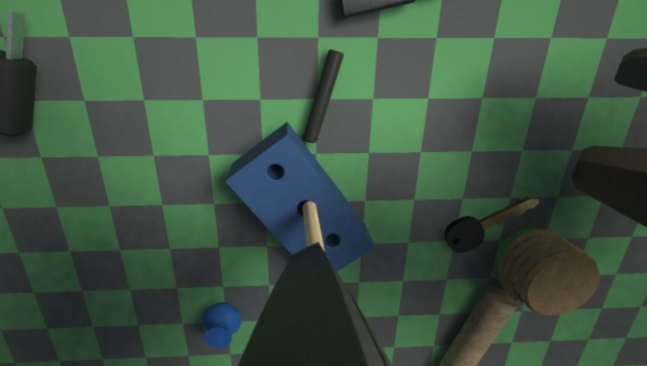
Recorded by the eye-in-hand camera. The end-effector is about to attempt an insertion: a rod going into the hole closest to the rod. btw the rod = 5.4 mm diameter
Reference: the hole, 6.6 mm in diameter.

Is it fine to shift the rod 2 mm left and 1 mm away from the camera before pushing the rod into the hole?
Yes. It's already straight, so go ahead.
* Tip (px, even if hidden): [309, 206]
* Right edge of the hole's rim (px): [313, 207]
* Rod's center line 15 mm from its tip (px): [312, 224]
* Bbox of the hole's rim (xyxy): [297, 201, 313, 215]
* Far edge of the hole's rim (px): [306, 215]
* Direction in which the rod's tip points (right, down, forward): [-0.06, -0.41, 0.91]
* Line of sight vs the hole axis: 26 degrees
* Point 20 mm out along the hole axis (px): [308, 232]
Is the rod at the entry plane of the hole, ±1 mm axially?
Yes
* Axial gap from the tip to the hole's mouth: 0 mm
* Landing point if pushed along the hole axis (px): [309, 206]
